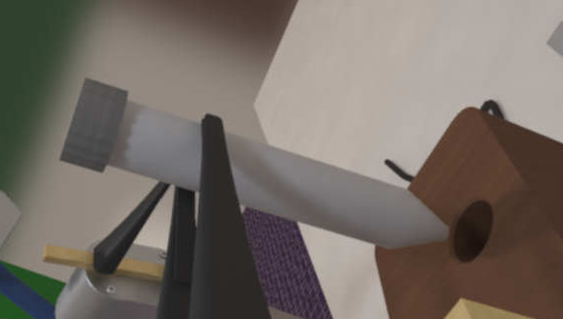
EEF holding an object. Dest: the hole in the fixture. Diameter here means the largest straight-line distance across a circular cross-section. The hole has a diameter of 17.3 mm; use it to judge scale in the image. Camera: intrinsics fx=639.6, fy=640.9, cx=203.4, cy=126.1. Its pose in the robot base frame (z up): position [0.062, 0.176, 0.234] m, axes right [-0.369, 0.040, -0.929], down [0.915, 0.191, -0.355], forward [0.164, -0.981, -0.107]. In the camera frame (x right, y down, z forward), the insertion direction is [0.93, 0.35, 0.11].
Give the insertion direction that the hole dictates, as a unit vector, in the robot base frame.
[0.00, 0.00, -1.00]
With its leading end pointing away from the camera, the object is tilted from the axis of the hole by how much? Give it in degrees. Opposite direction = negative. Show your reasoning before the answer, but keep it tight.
Leading end at (444, 233)
50 mm back along its center line: (267, 178)
If it were straight, that would be at (266, 165)
The difference has a component of 4.1 px nearer to the camera
At about 0.91 px/mm, that's 4.1 / 0.91 = 4.5 mm
Its rear end leans asin(4.5 / 50) = 5° that way, so its leading end points further from the camera
Answer: +5
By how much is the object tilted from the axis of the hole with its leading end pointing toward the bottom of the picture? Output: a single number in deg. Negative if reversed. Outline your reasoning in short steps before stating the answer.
Leading end at (444, 233)
50 mm back along its center line: (267, 178)
If it were straight, that would be at (266, 165)
The difference has a component of 11.6 px toward the bottom of the picture
At about 4.07 px/mm, that's 11.6 / 4.07 = 2.9 mm
Its rear end leans asin(2.9 / 50) = 3° that way, so its leading end points toward the top of the picture
Answer: -3
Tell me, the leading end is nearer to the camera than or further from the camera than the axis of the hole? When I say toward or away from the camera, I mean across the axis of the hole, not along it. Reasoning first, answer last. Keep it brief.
Leading end at (444, 233), hole at (469, 229)
Gap along the axis ≈ 8.7 mm
Pushed straight in, it lands at (474, 244)
Its miss has a component of 9.2 px nearer to the camera
Scale that way ≈ 2.12 px/mm
Offset = 9.2 / 2.12 = 4.3 mm
Answer: Nearer
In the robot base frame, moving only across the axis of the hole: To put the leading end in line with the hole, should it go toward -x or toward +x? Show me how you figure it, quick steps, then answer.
Move toward the bottom of the picture ≈ -3.2 mm, along [0.98, 0.18, 0.00]
Move further from the camera ≈ 4.4 mm, along [0.18, -0.98, 0.00]
x: -3.2 × 0.98 + 4.4 × 0.18 = -2.3 mm
Answer: -x
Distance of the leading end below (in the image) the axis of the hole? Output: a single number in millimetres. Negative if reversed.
+3.2
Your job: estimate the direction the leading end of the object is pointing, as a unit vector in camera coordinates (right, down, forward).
[0.93, 0.30, 0.20]
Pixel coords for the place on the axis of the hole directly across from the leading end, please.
(440, 218)
